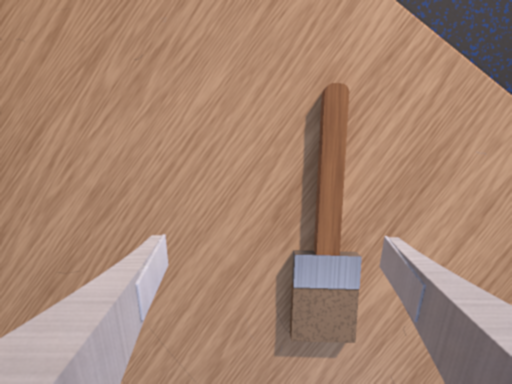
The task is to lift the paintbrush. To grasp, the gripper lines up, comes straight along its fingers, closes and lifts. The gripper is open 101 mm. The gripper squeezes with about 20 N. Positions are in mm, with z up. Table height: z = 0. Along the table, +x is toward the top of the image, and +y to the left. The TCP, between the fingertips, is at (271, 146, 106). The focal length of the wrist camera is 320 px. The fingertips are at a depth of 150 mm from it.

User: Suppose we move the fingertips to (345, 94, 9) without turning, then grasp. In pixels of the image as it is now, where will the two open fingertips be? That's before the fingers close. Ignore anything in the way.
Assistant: (268, 117) and (402, 118)

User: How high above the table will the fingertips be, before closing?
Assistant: 9 mm

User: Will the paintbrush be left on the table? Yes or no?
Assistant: No

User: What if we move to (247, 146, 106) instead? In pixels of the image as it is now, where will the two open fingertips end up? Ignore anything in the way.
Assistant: (168, 300) and (379, 302)

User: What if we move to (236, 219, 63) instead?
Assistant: (68, 286) and (232, 287)

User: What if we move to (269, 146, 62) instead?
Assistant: (186, 232) and (352, 234)

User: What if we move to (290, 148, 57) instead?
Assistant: (183, 197) and (347, 198)

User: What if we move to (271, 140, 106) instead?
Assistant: (178, 249) and (393, 251)

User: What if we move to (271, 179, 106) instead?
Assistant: (95, 250) and (310, 251)

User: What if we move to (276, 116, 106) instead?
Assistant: (230, 239) and (445, 241)

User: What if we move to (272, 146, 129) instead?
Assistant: (150, 264) and (402, 265)
